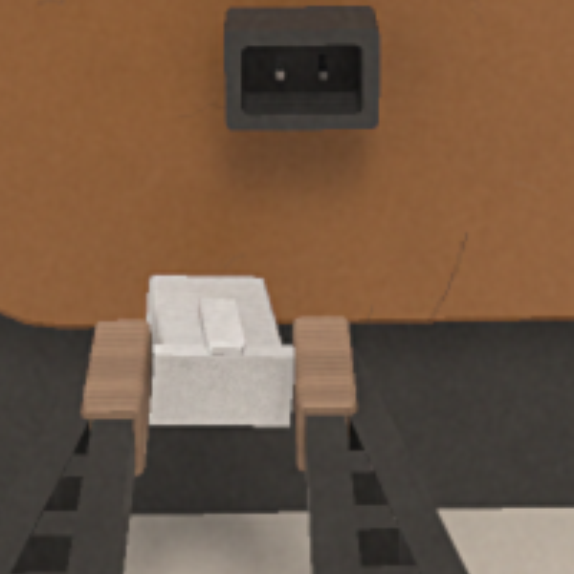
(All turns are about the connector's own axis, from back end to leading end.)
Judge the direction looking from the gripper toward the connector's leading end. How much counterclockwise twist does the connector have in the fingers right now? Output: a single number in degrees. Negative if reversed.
-6
